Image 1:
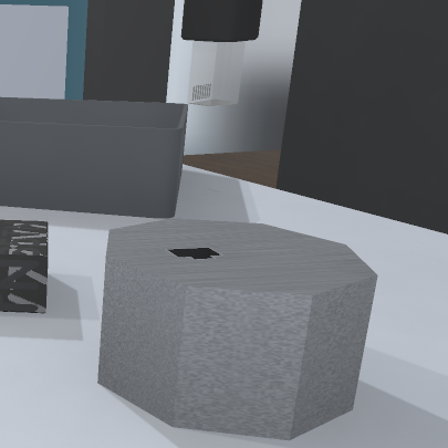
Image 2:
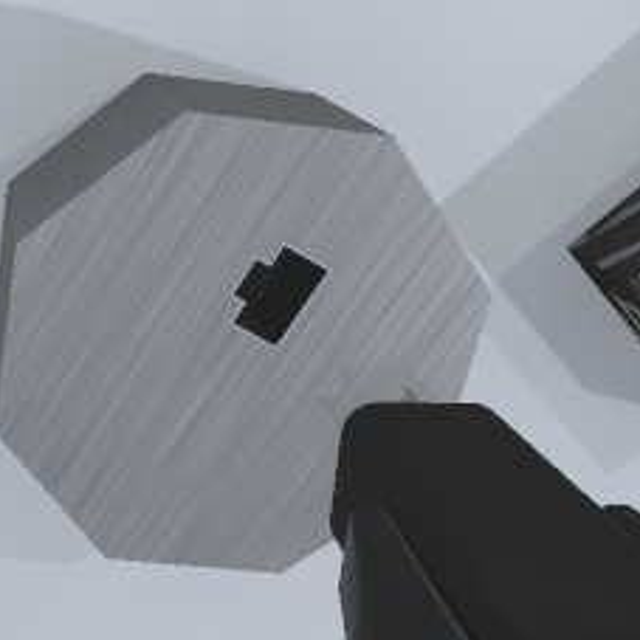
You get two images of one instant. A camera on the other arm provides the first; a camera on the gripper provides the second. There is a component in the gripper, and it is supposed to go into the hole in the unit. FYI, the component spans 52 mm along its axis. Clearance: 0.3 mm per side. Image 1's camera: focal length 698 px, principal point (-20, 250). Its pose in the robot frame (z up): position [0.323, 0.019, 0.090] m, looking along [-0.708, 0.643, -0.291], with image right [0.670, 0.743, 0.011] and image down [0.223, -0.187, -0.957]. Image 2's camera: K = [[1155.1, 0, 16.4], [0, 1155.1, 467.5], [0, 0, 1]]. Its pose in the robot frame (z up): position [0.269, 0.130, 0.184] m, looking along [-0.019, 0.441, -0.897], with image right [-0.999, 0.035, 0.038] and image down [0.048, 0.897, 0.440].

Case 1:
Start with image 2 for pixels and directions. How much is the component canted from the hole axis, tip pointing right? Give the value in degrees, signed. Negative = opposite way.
2
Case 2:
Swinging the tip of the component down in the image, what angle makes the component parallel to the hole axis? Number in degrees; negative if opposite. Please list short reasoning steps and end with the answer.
Tip at (366, 418)
30 mm back along its center line: (470, 548)
If it were straight, that would be at (481, 567)
The difference has a component of 19.1 px up in the image
At about 10.98 px/mm, that's 19.1 / 10.98 = 1.7 mm
Its rear end leans asin(1.7 / 30) = 3° that way, so its tip points down in the image
=> -3
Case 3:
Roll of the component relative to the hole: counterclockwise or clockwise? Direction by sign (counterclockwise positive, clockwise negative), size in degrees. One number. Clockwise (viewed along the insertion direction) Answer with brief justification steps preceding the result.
Across its tip, its midline runs from (324, 417) to (408, 418)
Matched to the hole, that would run from (331, 398) to (400, 437)
So it's rolled about 29° counterclockwise
=> 29
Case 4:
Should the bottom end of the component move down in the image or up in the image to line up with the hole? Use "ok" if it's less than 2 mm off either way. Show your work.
Tip at (366, 418), hole at (280, 297)
Gap along the axis ≈ 38.8 mm
Pushed straight in, it lands at (276, 301)
Its miss has a component of 4.9 px down in the image
Scale that way ≈ 7.22 px/mm
Offset = 4.9 / 7.22 = 0.7 mm
=> ok
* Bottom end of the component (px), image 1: (212, 102)
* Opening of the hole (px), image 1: (193, 252)
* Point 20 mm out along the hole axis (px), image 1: (201, 177)
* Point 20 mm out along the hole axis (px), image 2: (321, 349)
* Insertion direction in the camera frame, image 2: [-0.04, -0.44, 0.90]
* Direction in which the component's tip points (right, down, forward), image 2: [0.00, -0.39, 0.92]
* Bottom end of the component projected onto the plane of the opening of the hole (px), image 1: (196, 252)
